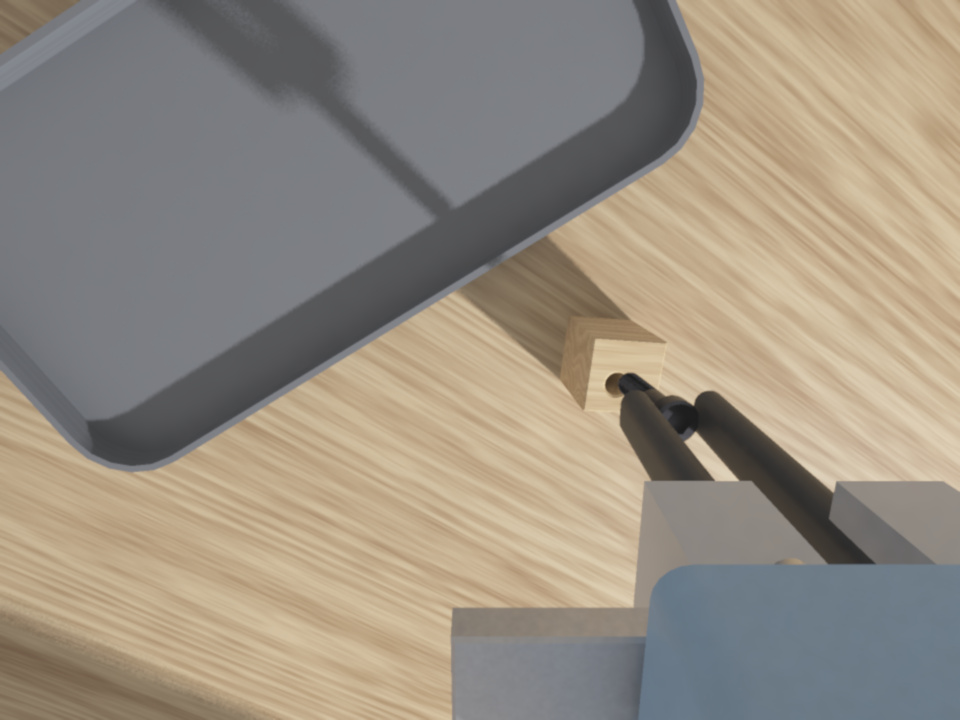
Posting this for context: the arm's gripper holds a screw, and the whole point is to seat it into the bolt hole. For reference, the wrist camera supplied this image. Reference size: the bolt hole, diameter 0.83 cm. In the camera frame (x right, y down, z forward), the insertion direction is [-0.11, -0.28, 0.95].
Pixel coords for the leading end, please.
(629, 383)
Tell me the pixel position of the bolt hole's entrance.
(617, 384)
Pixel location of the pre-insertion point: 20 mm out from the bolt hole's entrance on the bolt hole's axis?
(638, 405)
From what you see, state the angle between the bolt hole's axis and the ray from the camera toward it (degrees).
27
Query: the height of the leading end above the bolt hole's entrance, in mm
10.4
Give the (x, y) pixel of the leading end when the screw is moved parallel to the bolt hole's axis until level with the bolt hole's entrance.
(618, 373)
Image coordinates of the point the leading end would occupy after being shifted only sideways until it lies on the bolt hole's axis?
(627, 394)
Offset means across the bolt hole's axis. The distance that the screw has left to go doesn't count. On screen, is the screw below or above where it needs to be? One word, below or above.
above
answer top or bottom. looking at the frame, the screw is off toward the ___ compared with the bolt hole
top
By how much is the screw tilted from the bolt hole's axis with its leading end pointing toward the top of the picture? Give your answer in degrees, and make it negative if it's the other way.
-2
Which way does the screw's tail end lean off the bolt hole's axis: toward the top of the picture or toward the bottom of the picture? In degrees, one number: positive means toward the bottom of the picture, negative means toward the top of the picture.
-2
